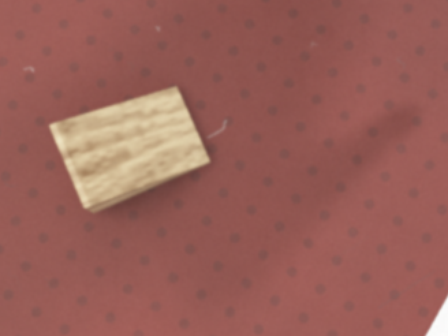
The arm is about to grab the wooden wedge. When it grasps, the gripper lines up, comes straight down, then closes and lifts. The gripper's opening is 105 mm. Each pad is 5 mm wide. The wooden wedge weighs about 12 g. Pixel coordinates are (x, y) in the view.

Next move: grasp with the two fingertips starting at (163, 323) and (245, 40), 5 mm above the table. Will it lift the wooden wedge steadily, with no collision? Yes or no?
No
